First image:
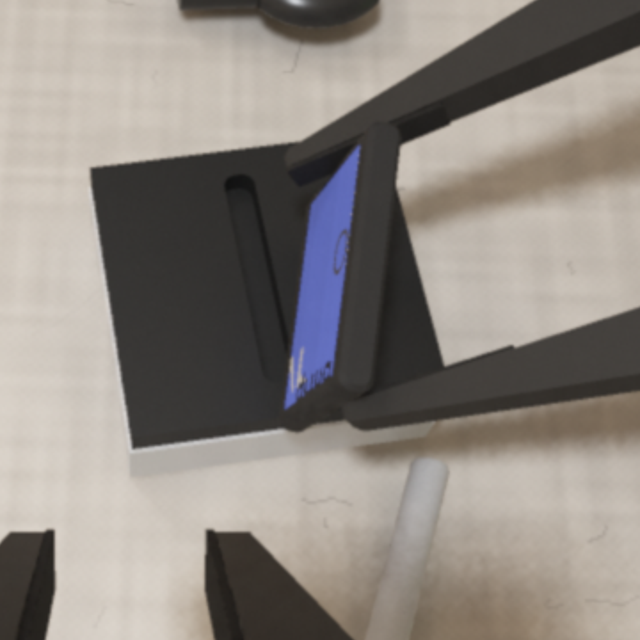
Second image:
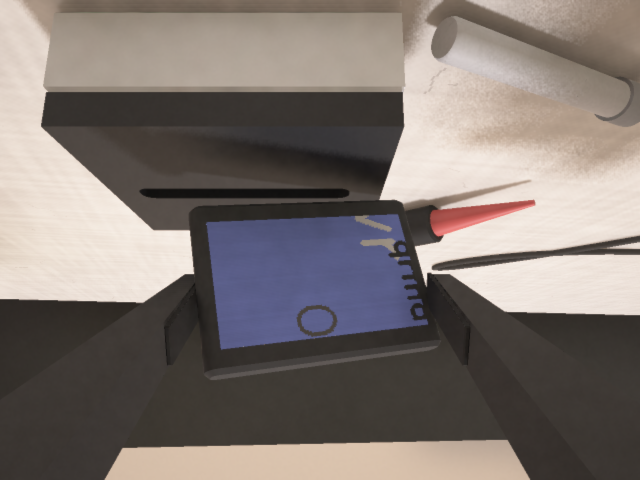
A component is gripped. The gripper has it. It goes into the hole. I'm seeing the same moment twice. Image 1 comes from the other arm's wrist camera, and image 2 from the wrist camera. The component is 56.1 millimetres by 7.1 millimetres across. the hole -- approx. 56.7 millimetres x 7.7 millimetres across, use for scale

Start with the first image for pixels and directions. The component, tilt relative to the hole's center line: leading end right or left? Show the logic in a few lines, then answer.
Leading end at (306, 315)
30 mm back along its center line: (354, 269)
If it were straight, that would be at (328, 246)
The difference has a component of 30.6 px right
At about 4.99 px/mm, that's 30.6 / 4.99 = 6.1 mm
Its tail end leans asin(6.1 / 30) = 12° that way, so its leading end points left
=> left
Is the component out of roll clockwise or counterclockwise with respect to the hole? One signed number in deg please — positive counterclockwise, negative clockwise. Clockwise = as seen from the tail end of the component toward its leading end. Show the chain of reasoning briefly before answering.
Across its leading end, its midline runs from (296, 313) to (315, 317)
Matched to the hole, that would run from (296, 315) to (315, 314)
So it's rolled about 16° clockwise
=> -16
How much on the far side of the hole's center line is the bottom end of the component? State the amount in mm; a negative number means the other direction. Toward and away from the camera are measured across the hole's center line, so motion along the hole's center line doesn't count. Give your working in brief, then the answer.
The first image: leading end at (306, 315), hole at (258, 274)
The second image: leading end at (301, 207), hole at (245, 193)
Let g be the gap along the axis, d the offset away from the first image's camera, and s the offset to the right in the first image
s ≈ 13.2 mm
In the first image it looks -6.8 mm out along the axis: 0.5 g + 0.86 d - 0.04 s = -6.8
In the second image it looks 2.8 mm out along the axis: 0.94 g - 0.1 d - 0.33 s = 2.8
Solving: g = 6.4 mm, d = -11.0 mm
=> -11.0
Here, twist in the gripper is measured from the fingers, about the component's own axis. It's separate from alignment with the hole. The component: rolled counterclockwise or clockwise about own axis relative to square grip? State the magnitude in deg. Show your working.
Across its leading end, its midline runs from (296, 313) to (315, 317)
Square in the fingers, that would run from (296, 315) to (315, 314)
So it's rolled about 16° clockwise
=> clockwise, 16°
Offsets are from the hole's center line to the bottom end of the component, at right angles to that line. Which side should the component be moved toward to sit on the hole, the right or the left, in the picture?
left
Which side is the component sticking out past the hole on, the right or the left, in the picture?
right
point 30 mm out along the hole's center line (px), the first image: (274, 203)
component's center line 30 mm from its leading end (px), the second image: (323, 320)
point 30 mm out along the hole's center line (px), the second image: (240, 303)
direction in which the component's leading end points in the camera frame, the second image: [-0.18, -0.90, 0.39]
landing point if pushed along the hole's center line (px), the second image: (301, 183)
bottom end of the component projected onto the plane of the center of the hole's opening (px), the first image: (301, 328)
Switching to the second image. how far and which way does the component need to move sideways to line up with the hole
14.7 mm left
